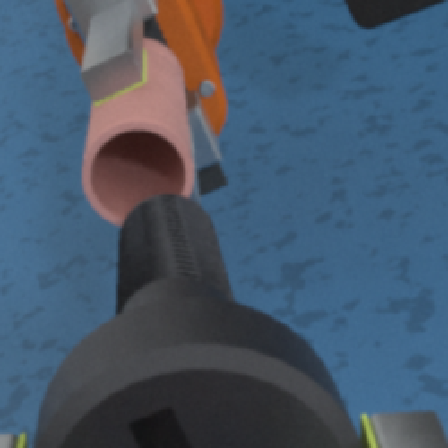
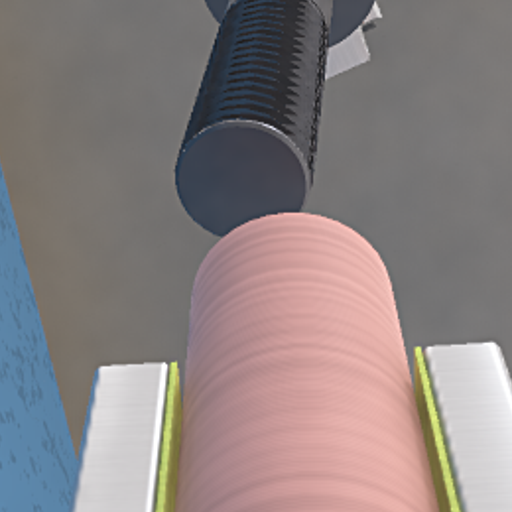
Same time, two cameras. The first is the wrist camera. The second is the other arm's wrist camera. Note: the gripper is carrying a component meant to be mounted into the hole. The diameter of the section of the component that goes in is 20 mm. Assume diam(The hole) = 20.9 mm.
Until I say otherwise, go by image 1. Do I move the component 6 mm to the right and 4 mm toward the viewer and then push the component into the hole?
No. That move goes the wrong way. Swing the component's tail end 7° away from the viewer, pivoting on its leading end. Move the component 6 mm to the left and 4 mm toward the viewer. Then slide it straight in.
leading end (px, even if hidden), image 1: [167, 240]
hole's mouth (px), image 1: [137, 176]
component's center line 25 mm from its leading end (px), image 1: [171, 277]
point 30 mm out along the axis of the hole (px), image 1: [136, 227]
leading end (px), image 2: [242, 184]
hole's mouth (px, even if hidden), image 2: [291, 303]
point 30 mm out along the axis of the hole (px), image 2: [284, 200]
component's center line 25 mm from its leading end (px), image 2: [258, 110]
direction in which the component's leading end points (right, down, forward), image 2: [-0.13, 0.53, -0.84]
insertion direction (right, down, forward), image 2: [-0.03, 0.47, -0.88]
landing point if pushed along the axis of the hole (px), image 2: [241, 278]
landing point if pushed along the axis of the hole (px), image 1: [165, 192]
